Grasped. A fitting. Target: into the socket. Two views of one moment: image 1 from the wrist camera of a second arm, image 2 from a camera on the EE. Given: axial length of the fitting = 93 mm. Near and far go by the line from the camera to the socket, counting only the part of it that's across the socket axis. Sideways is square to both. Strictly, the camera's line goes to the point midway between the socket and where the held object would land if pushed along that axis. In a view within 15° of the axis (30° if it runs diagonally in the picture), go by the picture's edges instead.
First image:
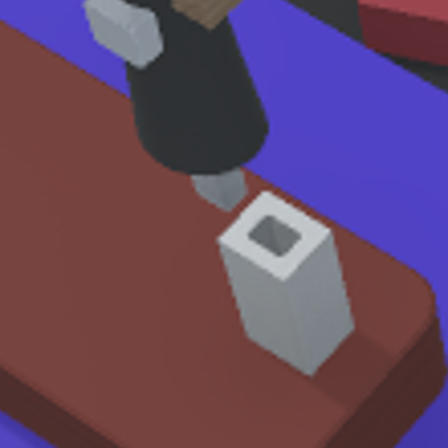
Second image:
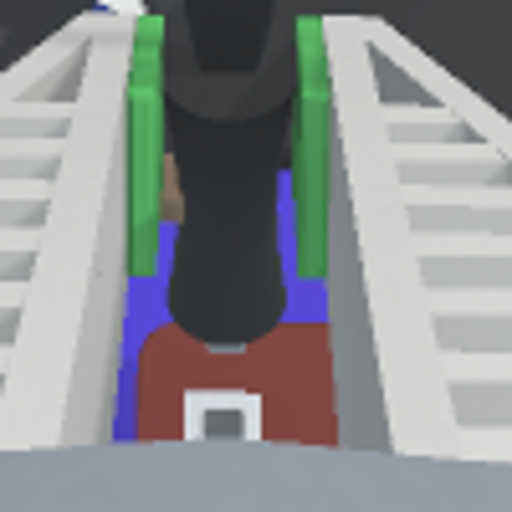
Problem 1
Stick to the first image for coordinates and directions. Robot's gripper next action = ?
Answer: Shift the fitting 3.5 mm right and 2.4 mm farther from the camera. Then slide it straight in.
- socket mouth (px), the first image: (274, 234)
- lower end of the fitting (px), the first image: (222, 192)
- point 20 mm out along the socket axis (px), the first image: (239, 107)
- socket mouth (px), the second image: (223, 423)
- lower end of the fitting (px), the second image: (226, 340)
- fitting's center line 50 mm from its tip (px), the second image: (228, 92)
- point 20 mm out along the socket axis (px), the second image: (225, 346)
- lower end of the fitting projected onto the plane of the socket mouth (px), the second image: (224, 385)
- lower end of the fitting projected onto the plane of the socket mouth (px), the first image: (243, 265)
